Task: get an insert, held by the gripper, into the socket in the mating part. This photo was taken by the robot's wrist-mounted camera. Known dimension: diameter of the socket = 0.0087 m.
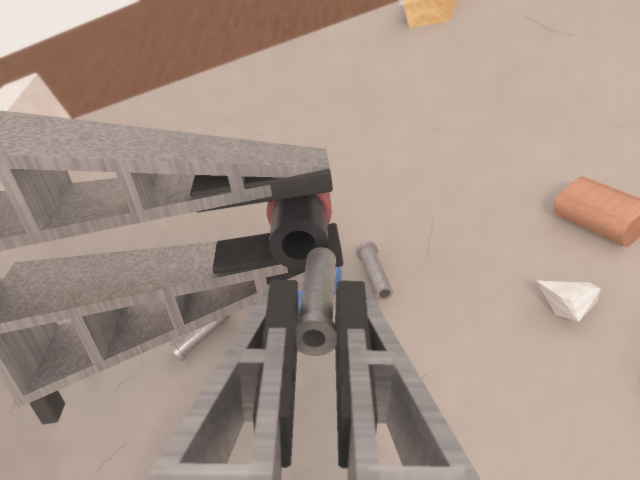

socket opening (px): (299, 245)
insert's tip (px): (321, 259)
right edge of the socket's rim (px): (316, 244)
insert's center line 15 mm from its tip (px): (317, 296)
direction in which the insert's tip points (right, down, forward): [0.05, -0.54, 0.84]
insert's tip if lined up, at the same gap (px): (298, 249)
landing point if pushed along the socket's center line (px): (321, 255)
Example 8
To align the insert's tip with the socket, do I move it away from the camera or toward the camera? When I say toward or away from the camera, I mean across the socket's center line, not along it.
toward
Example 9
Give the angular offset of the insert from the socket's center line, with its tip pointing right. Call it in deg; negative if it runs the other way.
5
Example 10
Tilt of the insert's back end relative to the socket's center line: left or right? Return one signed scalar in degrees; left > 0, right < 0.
5
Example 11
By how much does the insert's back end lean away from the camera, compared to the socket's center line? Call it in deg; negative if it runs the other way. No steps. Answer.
-1
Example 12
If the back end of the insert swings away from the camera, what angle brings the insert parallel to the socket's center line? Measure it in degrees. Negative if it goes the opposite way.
1
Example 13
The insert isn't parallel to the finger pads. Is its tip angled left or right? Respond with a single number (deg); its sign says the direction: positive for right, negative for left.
3
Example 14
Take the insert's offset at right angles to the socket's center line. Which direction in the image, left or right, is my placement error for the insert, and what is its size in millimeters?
Right, 6 mm
